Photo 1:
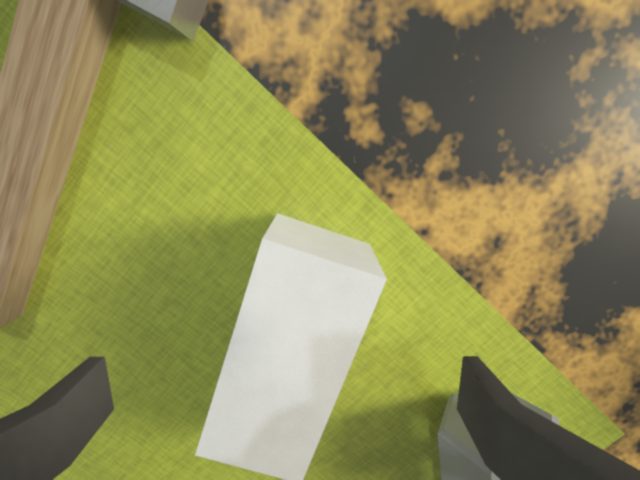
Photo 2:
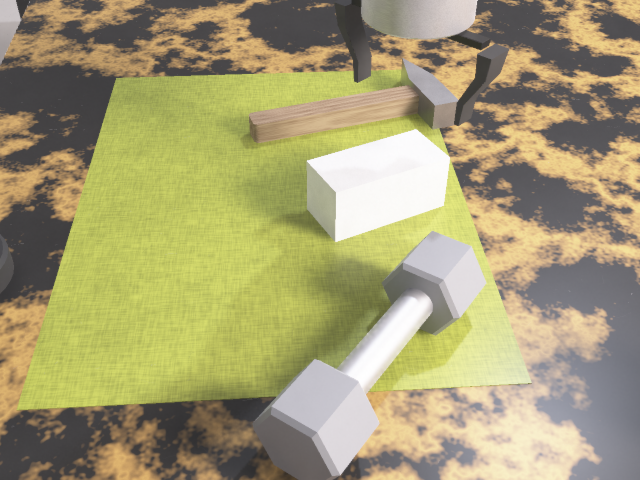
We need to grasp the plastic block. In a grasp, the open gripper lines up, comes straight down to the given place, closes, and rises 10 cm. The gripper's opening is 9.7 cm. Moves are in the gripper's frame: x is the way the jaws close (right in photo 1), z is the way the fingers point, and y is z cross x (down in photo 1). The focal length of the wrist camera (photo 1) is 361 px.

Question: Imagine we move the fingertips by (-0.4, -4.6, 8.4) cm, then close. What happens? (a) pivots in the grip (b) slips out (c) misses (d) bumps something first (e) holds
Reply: c

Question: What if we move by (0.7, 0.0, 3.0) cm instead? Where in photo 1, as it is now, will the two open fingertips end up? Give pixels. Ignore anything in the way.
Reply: (176, 329) and (447, 328)

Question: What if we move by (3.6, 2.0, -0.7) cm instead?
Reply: (237, 460) and (591, 460)

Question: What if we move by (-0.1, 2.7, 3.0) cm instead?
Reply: (162, 392) and (419, 392)

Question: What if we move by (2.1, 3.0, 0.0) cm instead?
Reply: (195, 469) and (519, 469)
